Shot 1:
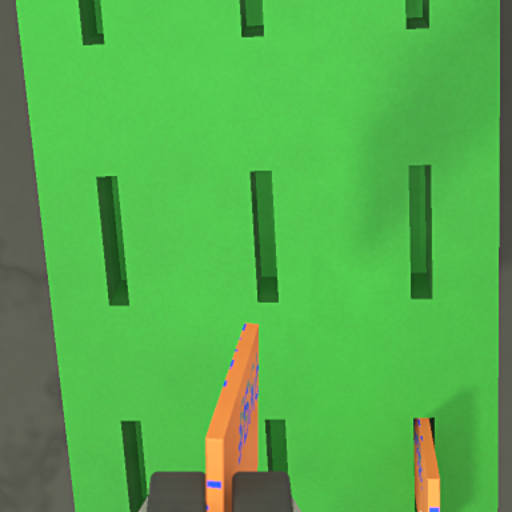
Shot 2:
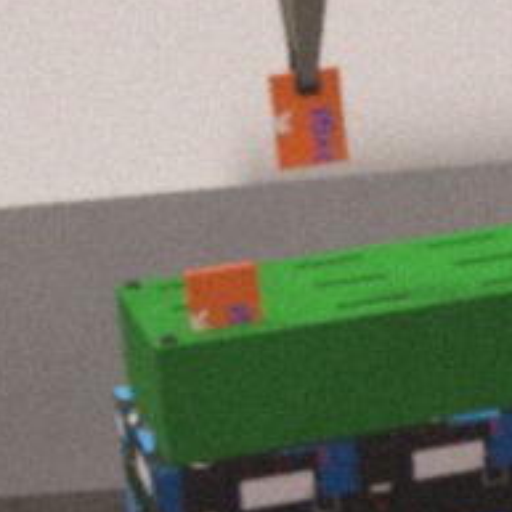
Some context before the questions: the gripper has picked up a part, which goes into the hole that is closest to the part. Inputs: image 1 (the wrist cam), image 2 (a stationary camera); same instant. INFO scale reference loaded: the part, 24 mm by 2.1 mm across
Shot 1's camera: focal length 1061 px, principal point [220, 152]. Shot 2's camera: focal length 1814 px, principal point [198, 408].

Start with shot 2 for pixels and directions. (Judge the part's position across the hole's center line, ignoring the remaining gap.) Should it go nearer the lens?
No

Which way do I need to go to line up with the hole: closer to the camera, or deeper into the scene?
Deeper into the scene.

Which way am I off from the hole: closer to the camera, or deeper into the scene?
Closer to the camera.

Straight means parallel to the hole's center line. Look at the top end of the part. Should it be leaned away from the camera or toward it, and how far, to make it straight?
Toward the camera, 4 degrees

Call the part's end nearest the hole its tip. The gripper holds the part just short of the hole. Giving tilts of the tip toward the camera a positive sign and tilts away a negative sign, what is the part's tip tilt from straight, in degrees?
+4°

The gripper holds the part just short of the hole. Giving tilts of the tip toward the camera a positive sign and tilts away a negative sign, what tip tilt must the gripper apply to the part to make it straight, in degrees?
-4°

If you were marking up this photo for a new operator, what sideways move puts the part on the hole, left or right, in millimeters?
Right, 9.3 mm

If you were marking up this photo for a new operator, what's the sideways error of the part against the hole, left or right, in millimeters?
Left, 9.3 mm
